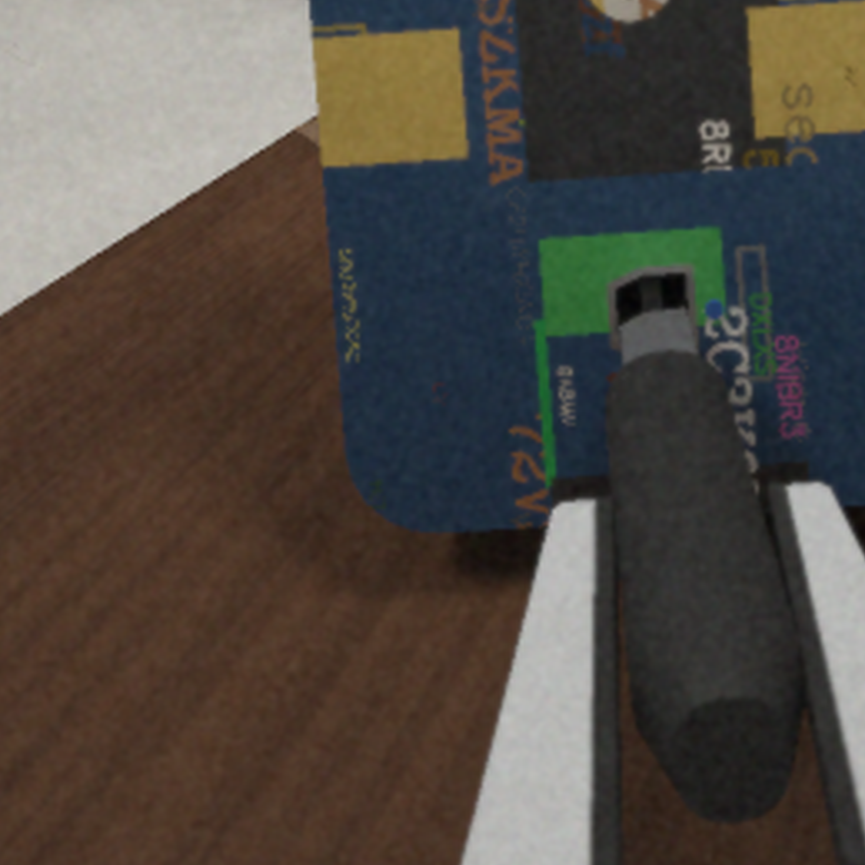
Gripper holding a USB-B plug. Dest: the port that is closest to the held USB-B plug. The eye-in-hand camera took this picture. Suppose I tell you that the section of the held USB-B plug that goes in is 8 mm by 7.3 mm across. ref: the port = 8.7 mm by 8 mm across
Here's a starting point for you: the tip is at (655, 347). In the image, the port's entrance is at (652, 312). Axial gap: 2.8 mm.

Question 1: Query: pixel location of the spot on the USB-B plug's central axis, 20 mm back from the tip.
(677, 465)

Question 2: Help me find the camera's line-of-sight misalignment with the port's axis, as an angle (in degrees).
29

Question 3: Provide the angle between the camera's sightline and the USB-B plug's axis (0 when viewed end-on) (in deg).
28

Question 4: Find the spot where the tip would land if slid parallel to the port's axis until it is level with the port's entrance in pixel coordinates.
(653, 333)

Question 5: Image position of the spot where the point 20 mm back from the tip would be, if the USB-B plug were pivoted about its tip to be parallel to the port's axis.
(669, 476)

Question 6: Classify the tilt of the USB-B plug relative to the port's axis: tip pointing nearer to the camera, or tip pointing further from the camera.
further

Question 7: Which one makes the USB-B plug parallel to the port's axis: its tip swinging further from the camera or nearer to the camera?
nearer

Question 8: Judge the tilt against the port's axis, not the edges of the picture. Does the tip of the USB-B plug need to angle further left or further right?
Further right

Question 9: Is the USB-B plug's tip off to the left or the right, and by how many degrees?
The left, 2°

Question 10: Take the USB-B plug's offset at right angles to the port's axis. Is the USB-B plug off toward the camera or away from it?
away

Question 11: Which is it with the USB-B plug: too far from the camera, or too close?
Too far from the camera, 2 mm.
